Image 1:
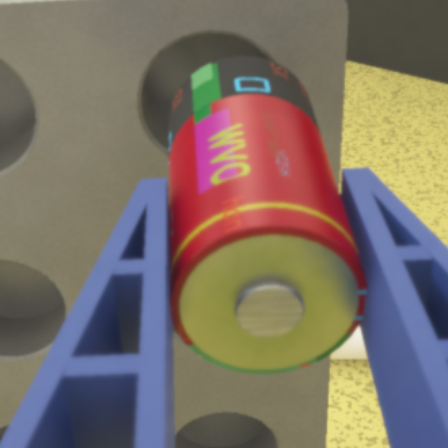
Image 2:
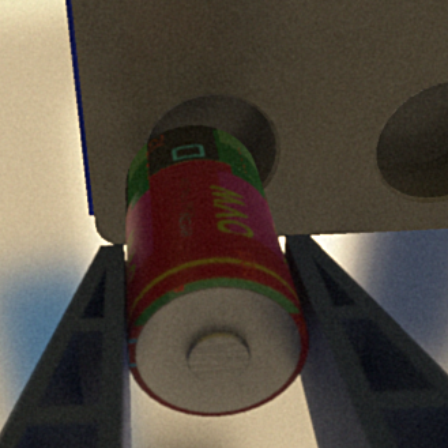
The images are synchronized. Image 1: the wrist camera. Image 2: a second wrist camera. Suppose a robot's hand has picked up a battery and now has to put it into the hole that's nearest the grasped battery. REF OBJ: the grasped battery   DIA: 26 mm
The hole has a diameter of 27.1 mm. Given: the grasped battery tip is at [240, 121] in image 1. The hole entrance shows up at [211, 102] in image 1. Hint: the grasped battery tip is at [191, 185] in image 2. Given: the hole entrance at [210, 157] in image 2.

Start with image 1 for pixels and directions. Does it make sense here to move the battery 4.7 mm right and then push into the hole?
No. That move goes the wrong way. Swing the battery's back end 4 degrees closer to the camera, pivoting on its tip. Move the battery 4.7 mm left. Then guide it straight in.
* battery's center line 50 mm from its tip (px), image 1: [268, 306]
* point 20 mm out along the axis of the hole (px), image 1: [217, 149]
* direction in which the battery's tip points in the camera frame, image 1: [0.00, -0.57, 0.82]
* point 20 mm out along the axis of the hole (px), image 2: [220, 212]
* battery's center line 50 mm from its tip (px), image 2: [217, 353]
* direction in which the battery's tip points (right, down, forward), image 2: [0.00, -0.57, 0.82]
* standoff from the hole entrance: 9.9 mm
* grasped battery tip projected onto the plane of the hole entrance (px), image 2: [187, 159]
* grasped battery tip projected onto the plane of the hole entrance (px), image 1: [236, 99]
